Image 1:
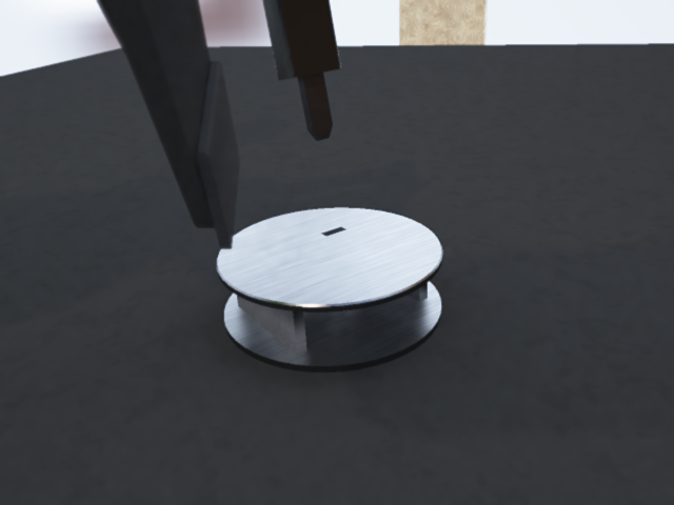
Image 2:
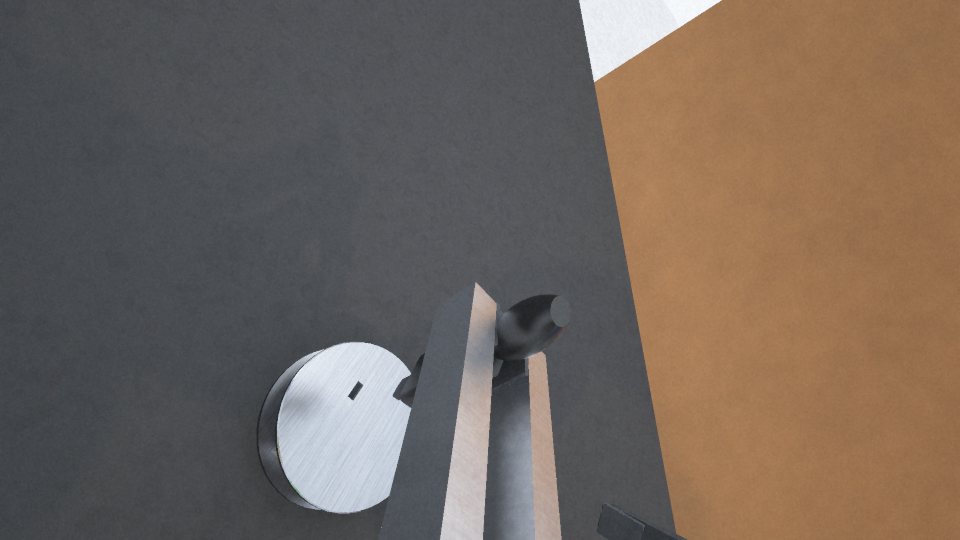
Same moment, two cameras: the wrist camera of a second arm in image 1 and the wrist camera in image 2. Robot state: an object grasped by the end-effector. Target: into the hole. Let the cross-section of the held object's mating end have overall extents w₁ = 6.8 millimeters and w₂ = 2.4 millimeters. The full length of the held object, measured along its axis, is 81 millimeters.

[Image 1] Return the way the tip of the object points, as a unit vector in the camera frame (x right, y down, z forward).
[0.18, 0.94, 0.28]

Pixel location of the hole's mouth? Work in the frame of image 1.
(333,231)

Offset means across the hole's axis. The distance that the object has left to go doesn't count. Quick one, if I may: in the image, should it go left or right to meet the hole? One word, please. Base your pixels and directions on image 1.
right

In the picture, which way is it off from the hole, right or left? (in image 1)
left

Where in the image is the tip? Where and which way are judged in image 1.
(322,139)

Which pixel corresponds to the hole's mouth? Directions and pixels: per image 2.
(355,390)

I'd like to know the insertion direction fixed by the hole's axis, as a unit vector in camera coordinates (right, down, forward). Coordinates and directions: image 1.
[0.05, 0.90, 0.43]

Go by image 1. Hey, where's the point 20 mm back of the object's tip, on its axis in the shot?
(308,62)

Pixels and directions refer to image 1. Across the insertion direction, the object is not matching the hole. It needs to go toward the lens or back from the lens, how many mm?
Back from the lens, 2.6 mm.

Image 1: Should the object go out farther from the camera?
Yes

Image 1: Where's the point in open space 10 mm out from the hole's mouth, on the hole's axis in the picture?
(332,199)

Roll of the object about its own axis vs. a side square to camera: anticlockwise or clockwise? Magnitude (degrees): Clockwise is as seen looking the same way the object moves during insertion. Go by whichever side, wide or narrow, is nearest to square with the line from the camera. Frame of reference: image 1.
35° anticlockwise

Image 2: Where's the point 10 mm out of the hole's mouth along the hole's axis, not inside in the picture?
(369,388)

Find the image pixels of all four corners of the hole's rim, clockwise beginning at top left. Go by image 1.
(320,233), (341,226), (346,229), (326,236)

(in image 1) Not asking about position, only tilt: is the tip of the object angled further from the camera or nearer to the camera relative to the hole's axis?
Nearer

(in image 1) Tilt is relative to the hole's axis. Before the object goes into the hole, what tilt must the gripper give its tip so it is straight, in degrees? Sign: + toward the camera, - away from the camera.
-9°

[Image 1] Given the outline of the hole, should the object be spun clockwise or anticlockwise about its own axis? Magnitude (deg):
3° clockwise

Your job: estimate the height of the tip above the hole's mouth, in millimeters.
28.2

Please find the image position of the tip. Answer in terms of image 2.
(396,391)

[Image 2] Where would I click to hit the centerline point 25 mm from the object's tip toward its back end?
(431,374)

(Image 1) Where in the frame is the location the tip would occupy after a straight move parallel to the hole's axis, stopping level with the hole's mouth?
(328,235)

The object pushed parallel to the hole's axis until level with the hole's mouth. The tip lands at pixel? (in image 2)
(353,398)

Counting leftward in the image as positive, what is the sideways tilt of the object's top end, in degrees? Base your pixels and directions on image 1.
7°

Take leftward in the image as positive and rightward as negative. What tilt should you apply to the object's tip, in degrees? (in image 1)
7°

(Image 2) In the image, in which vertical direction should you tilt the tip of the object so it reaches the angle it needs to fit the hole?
Up

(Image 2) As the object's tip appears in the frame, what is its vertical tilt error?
Tip tilted down

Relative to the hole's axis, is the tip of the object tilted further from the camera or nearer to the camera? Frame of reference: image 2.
Further

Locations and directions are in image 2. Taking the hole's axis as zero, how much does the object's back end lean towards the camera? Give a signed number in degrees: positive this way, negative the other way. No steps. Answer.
9
